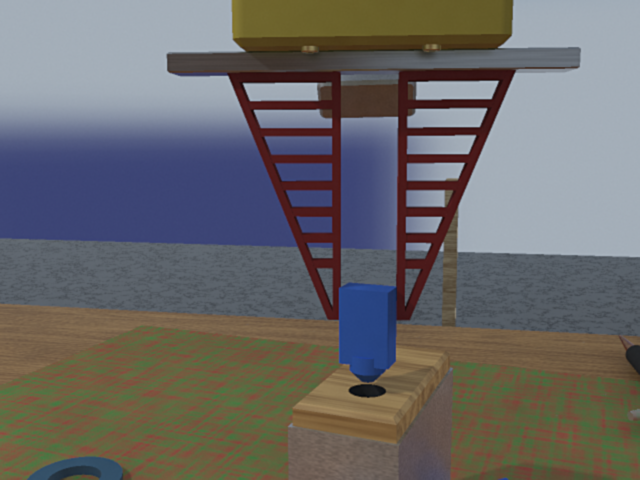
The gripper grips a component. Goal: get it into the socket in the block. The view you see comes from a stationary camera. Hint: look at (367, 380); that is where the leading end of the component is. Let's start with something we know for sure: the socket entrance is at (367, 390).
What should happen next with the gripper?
It's lined up and straight, so slide it straight in.
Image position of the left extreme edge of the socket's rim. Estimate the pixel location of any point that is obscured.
(348, 390)
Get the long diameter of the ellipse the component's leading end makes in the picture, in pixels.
15 px
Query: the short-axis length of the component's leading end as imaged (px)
5 px
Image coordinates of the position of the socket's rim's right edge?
(386, 391)
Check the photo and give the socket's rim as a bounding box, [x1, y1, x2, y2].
[348, 383, 386, 397]
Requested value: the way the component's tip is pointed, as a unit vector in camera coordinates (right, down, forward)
[0.01, 0.99, 0.15]
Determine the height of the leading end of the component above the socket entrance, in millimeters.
3.5 mm
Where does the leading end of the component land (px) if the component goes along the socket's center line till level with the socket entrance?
(367, 390)
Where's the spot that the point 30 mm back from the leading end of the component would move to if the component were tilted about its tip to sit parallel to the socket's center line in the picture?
(368, 288)
